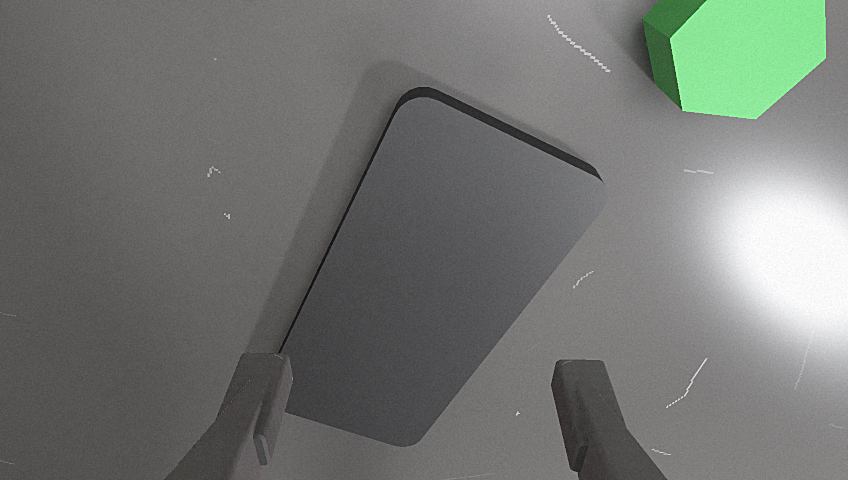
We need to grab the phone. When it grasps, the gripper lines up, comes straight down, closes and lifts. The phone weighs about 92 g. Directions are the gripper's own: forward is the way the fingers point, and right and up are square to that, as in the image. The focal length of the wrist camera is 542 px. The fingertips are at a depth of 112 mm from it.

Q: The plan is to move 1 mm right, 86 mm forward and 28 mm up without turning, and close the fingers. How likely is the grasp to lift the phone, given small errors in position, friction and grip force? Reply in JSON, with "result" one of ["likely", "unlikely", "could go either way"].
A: {"result": "unlikely"}

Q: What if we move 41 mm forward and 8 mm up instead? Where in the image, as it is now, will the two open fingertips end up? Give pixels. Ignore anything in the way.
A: (321, 229) and (528, 233)

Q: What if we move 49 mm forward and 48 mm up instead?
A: (311, 65) and (545, 70)

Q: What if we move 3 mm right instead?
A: (305, 367) and (566, 372)

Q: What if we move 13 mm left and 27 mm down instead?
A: (250, 446) and (480, 451)

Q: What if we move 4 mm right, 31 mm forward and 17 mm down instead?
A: (339, 325) and (538, 329)
